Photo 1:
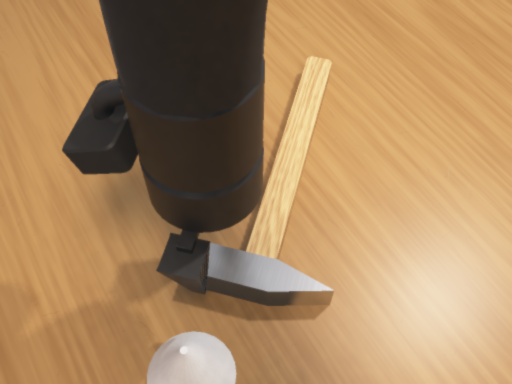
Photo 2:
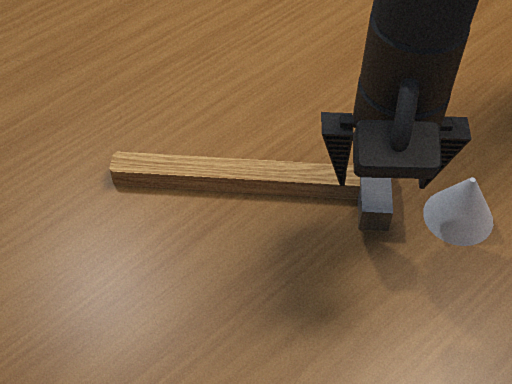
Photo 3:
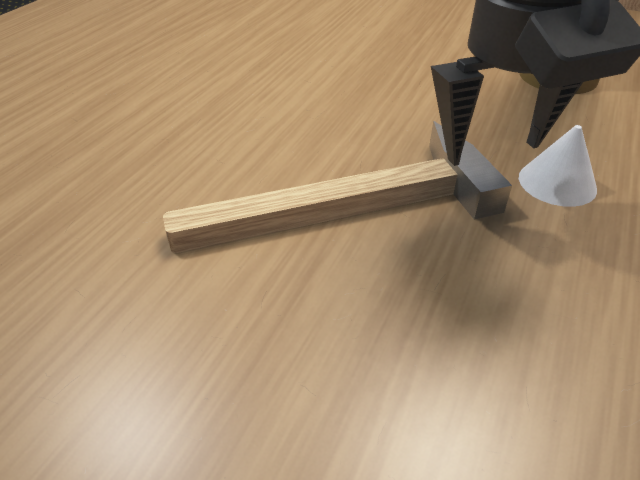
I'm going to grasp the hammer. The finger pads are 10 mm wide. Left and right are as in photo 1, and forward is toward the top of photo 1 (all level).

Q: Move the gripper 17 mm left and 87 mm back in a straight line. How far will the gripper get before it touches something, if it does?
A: About 39 mm
